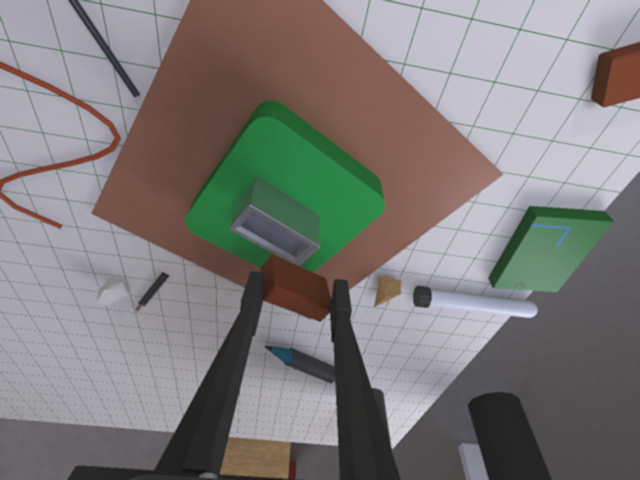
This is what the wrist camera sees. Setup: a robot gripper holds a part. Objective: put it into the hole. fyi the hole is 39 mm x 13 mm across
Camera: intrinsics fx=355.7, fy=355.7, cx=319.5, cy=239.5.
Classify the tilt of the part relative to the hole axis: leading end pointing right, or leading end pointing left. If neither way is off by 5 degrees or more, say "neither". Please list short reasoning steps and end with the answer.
Leading end at [293, 272]
20 mm back along its center line: [298, 297]
If it were straight, that would be at [291, 299]
The difference has a component of 6.3 px right
At about 1.86 px/mm, that's 6.3 / 1.86 = 3.4 mm
Its tail end leans asin(3.4 / 20) = 10° that way, so its leading end points left
So: Left
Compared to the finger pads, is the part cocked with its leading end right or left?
Left
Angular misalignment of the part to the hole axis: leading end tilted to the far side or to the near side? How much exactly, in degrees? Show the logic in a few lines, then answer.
Leading end at [293, 272]
20 mm back along its center line: [298, 297]
If it were straight, that would be at [291, 299]
The difference has a component of 2.2 px to the near side
At about 1.18 px/mm, that's 2.2 / 1.18 = 1.9 mm
Its tail end leans asin(1.9 / 20) = 5° that way, so its leading end points to the far side
So: 5 degrees to the far side
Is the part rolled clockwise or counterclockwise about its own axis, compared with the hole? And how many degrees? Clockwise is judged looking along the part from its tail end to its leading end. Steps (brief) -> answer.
Across its leading end, its midline runs from [267, 260] to [318, 282]
Matched to the hole, that would run from [267, 260] to [318, 283]
So it's rolled about 1° counterclockwise
So: 1 degree counterclockwise
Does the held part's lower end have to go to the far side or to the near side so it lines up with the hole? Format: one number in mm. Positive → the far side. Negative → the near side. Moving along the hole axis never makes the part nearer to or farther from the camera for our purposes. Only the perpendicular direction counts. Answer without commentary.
-14.7
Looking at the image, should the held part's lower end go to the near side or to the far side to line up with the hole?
Near side
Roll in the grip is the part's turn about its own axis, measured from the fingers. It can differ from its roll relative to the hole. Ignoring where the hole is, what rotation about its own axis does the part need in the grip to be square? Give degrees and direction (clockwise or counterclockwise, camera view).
31° counterclockwise
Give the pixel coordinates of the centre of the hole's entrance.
[275, 238]
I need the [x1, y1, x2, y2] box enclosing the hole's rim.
[239, 214, 309, 260]
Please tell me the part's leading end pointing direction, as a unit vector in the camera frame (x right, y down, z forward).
[-0.16, -0.61, 0.78]
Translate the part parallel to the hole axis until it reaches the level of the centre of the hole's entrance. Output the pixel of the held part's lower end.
[295, 259]
